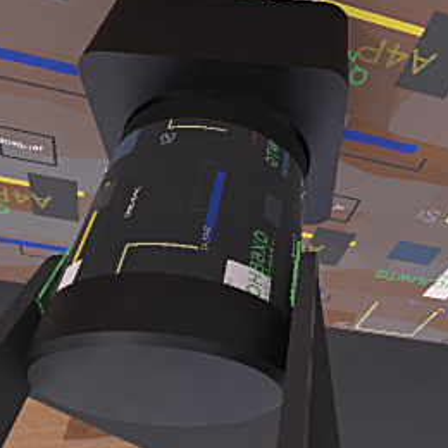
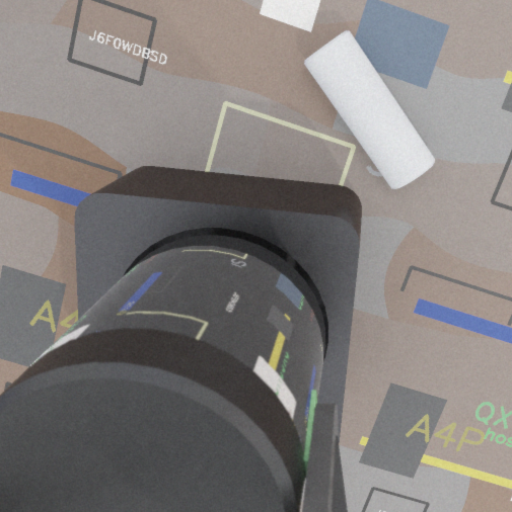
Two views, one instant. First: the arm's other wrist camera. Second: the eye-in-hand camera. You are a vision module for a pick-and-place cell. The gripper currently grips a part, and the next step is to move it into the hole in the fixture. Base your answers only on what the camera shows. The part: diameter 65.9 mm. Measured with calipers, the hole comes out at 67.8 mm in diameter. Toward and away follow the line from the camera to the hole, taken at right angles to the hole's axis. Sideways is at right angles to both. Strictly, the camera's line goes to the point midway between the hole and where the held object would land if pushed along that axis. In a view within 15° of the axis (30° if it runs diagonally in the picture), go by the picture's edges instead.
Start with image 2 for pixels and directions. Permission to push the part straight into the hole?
Yes. It's lined up and straight, so slide it straight in.
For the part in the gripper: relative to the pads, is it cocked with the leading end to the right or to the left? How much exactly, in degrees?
0 deg
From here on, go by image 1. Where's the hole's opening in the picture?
(218, 157)
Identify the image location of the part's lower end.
(216, 159)
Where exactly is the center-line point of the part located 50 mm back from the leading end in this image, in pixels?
(184, 291)
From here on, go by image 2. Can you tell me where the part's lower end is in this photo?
(220, 333)
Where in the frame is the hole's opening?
(220, 330)
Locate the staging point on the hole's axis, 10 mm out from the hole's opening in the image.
(212, 346)
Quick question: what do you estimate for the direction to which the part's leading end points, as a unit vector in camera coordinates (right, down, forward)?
[0.01, -0.29, 0.96]
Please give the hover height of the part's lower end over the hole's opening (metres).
0.0013 m
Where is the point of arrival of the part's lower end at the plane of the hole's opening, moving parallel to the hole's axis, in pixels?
(221, 331)
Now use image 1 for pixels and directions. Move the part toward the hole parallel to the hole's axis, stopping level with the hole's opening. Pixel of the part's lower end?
(217, 156)
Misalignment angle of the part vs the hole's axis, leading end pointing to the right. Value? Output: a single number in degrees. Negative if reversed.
0
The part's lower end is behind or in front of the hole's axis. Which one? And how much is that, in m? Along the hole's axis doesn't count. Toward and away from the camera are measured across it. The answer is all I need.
in front, 0.0003 m
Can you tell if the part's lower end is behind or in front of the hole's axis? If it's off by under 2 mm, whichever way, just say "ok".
ok
